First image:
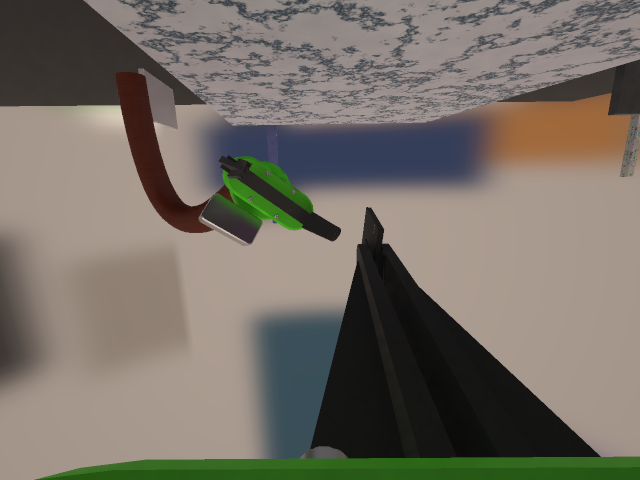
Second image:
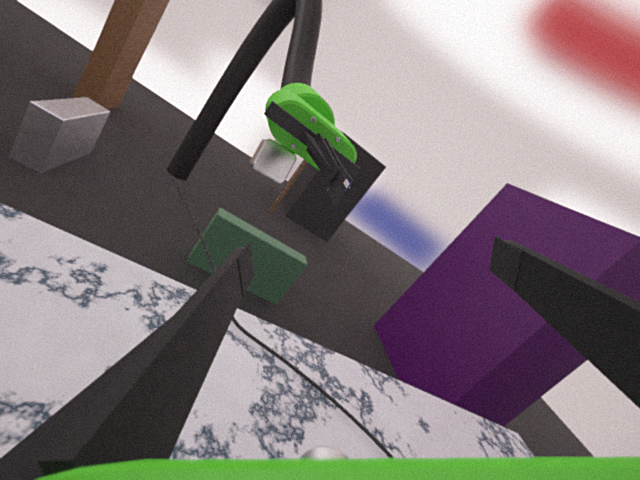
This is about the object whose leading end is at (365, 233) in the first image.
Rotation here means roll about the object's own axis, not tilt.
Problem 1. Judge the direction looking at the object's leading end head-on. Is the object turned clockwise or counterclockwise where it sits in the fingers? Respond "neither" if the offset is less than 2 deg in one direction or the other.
Counterclockwise

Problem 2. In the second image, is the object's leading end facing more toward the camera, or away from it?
Toward

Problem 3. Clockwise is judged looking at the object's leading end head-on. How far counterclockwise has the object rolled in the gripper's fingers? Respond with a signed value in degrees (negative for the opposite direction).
+6
